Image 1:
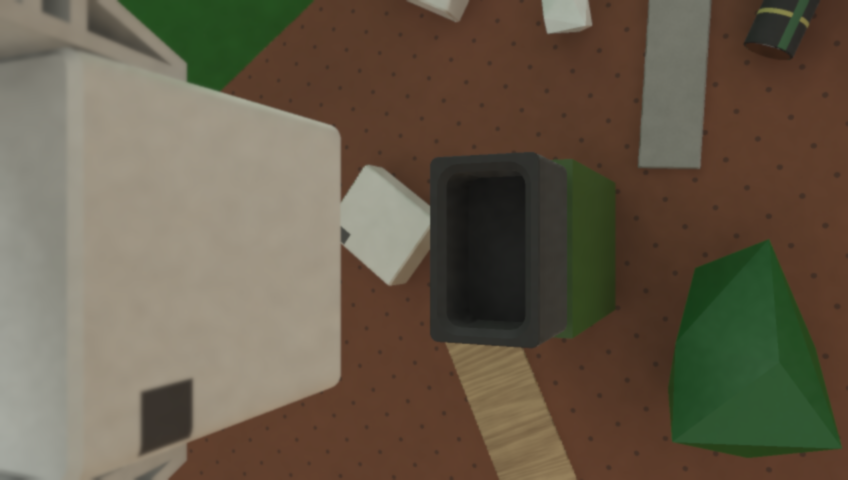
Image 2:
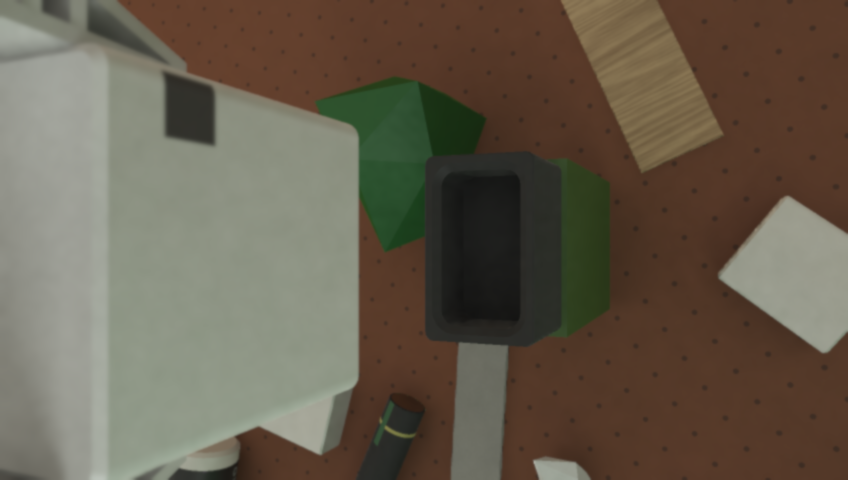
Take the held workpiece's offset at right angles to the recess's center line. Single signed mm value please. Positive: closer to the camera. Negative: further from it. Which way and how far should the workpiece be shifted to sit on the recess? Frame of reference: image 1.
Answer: 1.9

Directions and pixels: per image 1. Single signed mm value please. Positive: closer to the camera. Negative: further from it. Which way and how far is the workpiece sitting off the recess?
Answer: -1.9
